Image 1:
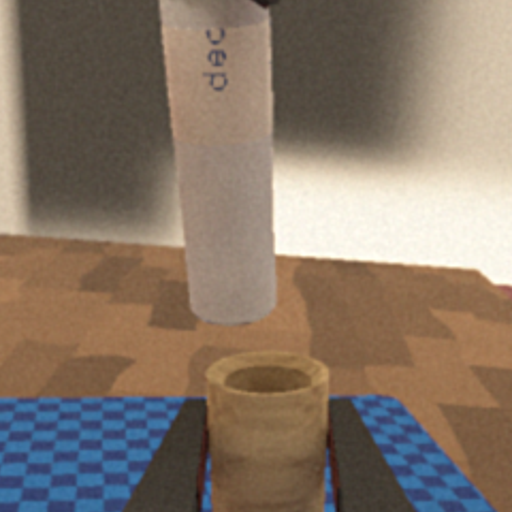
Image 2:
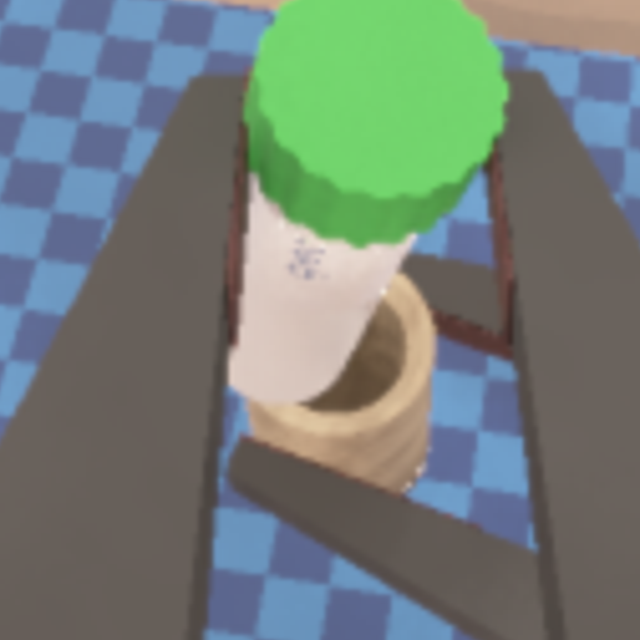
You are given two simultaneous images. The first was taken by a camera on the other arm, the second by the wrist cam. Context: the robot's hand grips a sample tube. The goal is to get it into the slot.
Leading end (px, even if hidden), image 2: (277, 336)
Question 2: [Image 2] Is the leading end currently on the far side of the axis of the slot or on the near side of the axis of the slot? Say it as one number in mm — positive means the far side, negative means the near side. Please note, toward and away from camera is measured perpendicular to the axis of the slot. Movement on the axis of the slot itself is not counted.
-3.8
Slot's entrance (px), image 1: (267, 371)
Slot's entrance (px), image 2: (335, 340)
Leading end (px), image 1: (233, 307)
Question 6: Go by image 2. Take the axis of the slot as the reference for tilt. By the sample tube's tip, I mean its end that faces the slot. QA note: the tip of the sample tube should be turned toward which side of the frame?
Right
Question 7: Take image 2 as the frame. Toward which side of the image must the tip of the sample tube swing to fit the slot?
Right
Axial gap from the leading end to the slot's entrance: 11.6 mm
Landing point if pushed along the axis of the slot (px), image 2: (282, 376)
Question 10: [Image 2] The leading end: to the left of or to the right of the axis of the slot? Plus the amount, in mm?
Left, 6.7 mm
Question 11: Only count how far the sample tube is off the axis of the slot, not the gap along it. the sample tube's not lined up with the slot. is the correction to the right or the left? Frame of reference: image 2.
to the right
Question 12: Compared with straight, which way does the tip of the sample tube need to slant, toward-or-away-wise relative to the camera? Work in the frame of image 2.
Toward the camera
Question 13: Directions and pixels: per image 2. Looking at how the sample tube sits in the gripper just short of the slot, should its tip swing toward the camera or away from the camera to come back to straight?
Its tip should swing 6° toward the camera.
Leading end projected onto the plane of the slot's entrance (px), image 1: (235, 364)
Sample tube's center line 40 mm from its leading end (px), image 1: (219, 82)
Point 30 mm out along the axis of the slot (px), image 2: (329, 227)
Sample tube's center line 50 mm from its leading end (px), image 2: (349, 160)
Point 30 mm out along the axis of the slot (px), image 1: (266, 212)
